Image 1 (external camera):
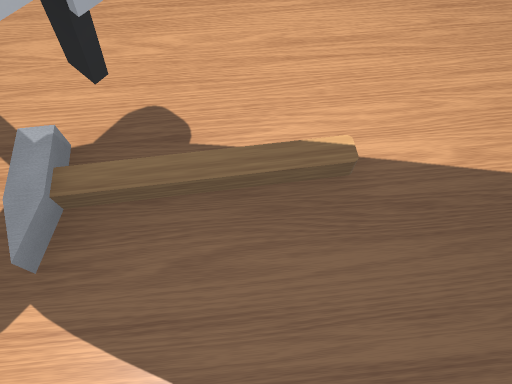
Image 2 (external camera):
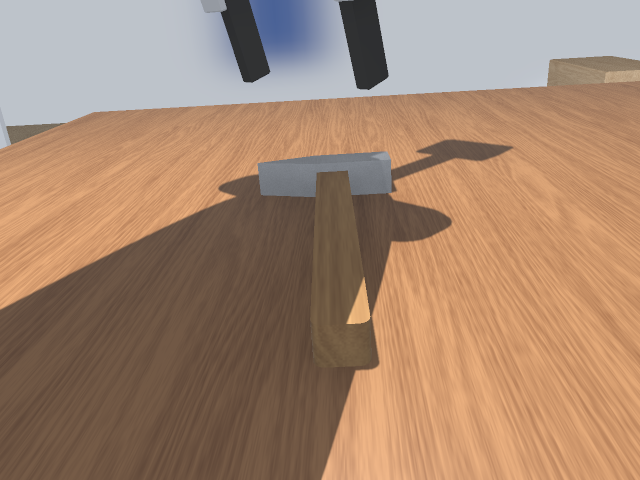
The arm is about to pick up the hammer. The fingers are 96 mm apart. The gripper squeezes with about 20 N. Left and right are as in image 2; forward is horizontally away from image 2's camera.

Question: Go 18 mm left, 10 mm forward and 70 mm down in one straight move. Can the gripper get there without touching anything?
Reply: No
